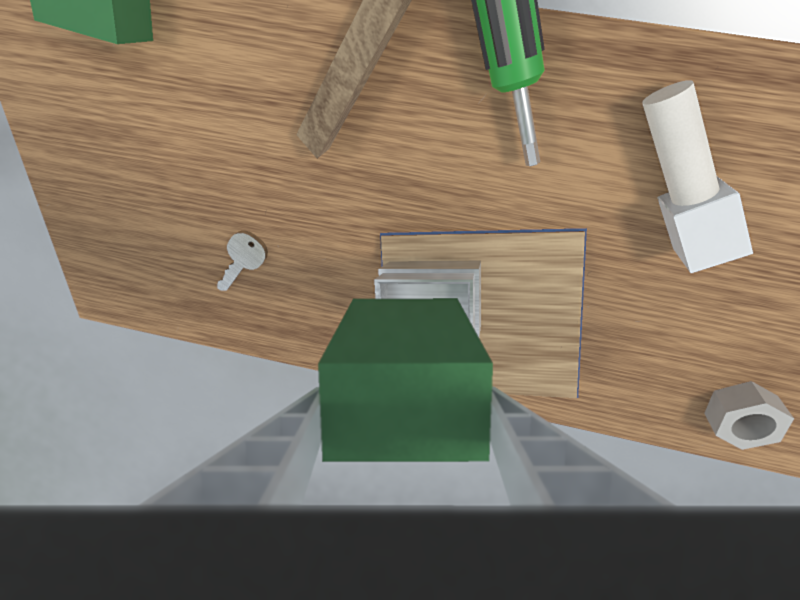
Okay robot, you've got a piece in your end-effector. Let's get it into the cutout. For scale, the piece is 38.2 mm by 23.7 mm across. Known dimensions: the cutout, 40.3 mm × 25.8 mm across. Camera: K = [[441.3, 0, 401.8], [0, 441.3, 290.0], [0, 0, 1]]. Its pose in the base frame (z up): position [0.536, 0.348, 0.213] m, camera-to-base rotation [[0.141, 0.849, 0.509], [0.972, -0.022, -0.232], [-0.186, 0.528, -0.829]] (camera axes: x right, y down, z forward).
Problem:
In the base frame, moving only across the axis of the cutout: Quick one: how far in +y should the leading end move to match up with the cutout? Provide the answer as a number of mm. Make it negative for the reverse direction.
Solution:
0
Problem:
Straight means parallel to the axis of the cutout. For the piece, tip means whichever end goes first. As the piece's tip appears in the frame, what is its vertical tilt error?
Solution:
Tip tilted down
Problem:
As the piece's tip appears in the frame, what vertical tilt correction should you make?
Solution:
Tip tilted up
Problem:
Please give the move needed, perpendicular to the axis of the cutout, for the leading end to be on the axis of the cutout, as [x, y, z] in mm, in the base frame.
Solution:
[4.1, 0.1, 1.4]
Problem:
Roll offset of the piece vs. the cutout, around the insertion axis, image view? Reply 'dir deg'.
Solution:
cw 2
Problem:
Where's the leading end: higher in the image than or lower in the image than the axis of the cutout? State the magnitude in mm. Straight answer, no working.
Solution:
higher, 4 mm
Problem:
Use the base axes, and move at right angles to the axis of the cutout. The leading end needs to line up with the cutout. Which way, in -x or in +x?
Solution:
+x
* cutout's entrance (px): [423, 311]
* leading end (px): [405, 329]
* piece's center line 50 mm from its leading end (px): [405, 383]
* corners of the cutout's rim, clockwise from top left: [379, 284], [467, 284], [468, 339], [382, 337]
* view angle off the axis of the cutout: 19°
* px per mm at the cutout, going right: 2.2
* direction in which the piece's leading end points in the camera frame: [0.01, -0.20, 0.98]
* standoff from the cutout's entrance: 39 mm
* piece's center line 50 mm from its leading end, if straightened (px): [366, 388]
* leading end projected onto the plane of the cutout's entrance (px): [422, 302]
